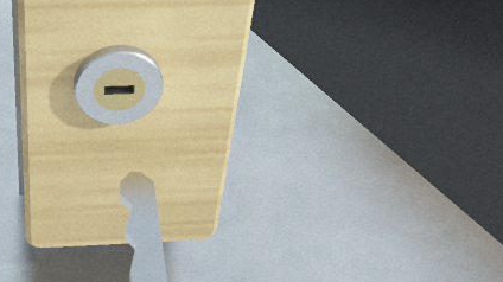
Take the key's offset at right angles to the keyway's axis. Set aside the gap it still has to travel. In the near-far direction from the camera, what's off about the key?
It's too near the camera.
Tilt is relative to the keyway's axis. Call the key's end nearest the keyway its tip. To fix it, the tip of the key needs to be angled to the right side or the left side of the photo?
It needs to be angled to the left side.
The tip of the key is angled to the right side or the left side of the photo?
It is angled to the right side.
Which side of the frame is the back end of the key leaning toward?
Left
